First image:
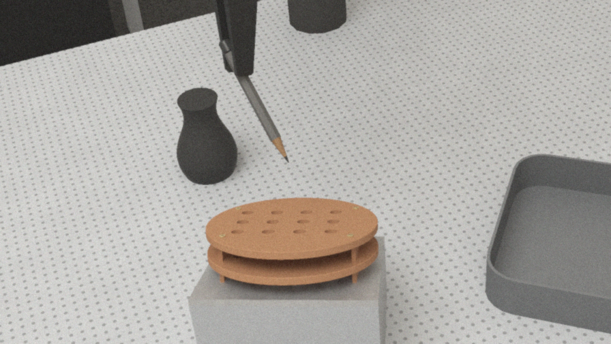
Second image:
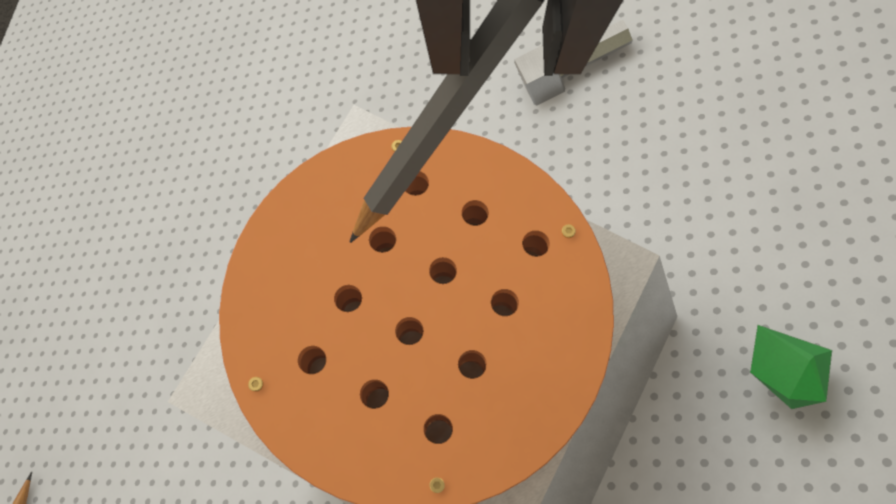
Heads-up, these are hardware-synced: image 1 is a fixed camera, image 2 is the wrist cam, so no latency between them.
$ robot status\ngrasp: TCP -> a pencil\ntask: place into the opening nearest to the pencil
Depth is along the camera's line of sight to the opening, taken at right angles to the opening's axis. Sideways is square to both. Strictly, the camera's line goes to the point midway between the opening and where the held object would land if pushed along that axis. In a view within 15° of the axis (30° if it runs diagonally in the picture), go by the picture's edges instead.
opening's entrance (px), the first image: (299, 231)
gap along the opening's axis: 50.1 mm
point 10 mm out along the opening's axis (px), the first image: (298, 218)
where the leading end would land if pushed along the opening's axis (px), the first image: (291, 229)

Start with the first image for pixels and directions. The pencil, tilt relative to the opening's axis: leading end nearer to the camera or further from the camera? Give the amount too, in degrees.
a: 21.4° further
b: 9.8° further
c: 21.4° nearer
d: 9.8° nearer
c

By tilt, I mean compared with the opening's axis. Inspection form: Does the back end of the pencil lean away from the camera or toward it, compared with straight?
The back end leans 21.4° away from the camera.
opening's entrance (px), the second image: (348, 298)
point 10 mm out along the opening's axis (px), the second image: (344, 290)

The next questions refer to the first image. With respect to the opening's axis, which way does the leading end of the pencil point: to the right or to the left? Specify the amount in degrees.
25.5° right
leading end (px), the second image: (350, 241)

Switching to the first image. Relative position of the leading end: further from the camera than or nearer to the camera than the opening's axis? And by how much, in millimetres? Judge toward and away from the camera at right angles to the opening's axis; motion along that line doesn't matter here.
4.9 mm further

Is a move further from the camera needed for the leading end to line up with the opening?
no
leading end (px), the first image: (288, 162)
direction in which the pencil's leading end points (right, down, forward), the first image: [0.47, 0.88, -0.09]
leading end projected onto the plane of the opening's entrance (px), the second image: (368, 288)

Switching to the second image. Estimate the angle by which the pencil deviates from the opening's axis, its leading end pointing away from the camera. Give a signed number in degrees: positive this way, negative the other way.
-4.7

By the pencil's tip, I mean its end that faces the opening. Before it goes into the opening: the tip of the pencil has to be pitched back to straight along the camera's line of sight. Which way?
Away from the lens
